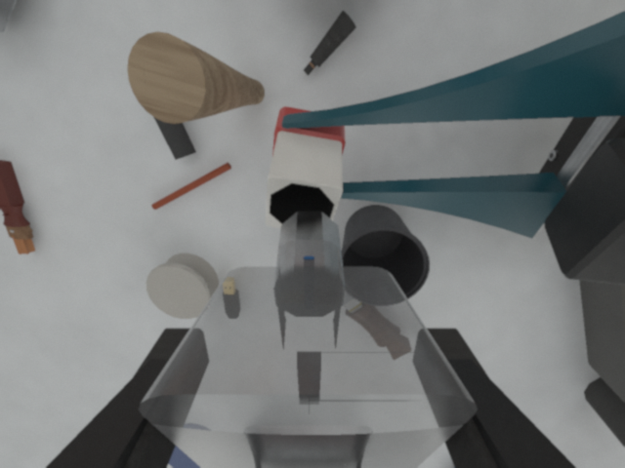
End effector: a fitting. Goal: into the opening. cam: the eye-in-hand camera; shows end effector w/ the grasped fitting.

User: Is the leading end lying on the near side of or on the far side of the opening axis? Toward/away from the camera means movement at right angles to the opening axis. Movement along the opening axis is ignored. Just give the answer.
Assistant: Far side

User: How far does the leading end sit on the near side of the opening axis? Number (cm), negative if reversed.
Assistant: -0.55

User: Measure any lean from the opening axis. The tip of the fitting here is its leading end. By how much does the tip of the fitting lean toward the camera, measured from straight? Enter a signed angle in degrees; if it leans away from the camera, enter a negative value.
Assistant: -9.8°

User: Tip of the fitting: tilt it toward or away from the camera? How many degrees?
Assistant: Toward, 9.8°

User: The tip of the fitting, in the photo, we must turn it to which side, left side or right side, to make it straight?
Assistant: right

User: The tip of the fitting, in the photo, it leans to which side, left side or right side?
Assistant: left
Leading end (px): [309, 232]
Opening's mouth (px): [301, 208]
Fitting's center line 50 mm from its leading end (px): [309, 364]
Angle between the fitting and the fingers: 17.0 degrees
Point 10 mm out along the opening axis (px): [299, 229]
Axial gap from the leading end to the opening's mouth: 0.64 cm
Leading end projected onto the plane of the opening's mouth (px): [310, 219]
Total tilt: 10.1 degrees
